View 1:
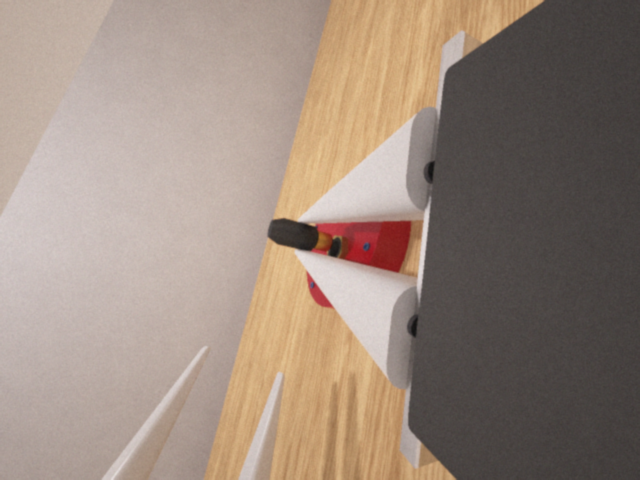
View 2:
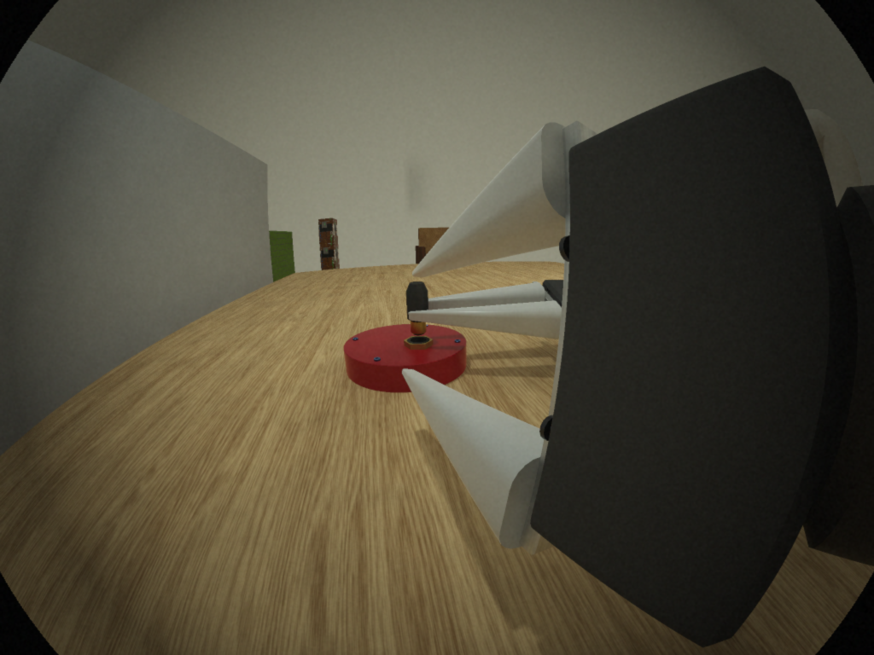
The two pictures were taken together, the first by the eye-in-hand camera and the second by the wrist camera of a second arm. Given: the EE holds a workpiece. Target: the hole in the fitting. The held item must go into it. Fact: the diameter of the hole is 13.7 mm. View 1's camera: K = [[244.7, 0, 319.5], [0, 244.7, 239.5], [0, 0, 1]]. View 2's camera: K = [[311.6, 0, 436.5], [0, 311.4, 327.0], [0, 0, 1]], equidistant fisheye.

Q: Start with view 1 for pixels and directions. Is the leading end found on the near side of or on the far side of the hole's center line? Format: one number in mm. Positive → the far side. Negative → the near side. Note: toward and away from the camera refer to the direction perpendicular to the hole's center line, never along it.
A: 0.0

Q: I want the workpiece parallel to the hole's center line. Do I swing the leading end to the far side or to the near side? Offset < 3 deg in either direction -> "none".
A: none

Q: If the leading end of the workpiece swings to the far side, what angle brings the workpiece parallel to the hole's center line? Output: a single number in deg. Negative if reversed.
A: 0

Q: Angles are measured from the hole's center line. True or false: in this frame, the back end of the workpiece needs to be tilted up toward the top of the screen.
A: True

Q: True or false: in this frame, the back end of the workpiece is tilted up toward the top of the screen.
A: False

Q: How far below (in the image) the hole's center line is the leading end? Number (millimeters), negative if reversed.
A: -3.7

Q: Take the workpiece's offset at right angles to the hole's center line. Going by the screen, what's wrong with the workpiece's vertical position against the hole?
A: It's high
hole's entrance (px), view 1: (334, 250)
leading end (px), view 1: (330, 243)
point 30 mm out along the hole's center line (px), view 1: (295, 238)
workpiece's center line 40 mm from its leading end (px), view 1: (275, 229)
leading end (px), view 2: (418, 333)
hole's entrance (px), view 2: (418, 339)
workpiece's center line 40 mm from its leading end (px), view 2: (416, 287)
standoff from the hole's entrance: 4.5 mm
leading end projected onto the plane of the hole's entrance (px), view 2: (418, 338)
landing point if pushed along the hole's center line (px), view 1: (335, 245)

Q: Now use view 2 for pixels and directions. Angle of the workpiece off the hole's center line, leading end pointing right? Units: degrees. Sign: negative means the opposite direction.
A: 0

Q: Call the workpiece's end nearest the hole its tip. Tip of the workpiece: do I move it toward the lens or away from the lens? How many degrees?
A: Toward the lens, 3°

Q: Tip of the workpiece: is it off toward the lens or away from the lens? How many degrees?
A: Away from the lens, 3°
